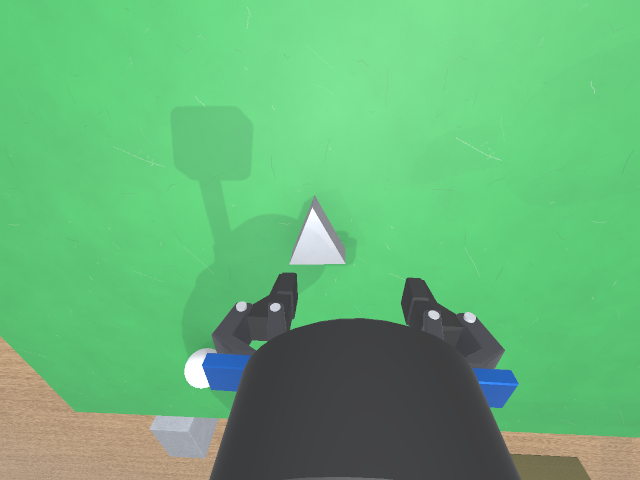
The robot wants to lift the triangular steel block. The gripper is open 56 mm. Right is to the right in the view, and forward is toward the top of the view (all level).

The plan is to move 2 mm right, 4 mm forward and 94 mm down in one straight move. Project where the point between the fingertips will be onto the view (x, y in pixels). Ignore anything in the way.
[349, 205]

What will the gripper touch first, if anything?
The triangular steel block

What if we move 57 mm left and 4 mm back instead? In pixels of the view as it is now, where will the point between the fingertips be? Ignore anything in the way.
[245, 289]

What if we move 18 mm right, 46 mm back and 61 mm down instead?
[366, 280]

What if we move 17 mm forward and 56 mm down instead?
[348, 212]

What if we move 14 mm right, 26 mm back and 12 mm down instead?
[369, 307]
